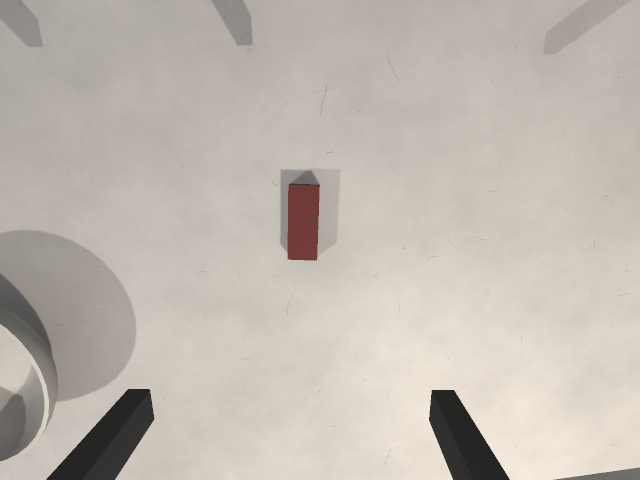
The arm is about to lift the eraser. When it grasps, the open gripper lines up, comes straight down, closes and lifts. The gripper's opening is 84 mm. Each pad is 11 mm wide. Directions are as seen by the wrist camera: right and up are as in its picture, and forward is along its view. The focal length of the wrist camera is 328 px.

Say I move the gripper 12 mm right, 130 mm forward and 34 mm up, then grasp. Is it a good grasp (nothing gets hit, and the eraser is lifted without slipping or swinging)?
No.

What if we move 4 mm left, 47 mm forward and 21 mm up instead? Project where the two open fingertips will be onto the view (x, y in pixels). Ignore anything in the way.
[195, 304] and [384, 304]

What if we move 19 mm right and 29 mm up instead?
[213, 309] and [492, 310]
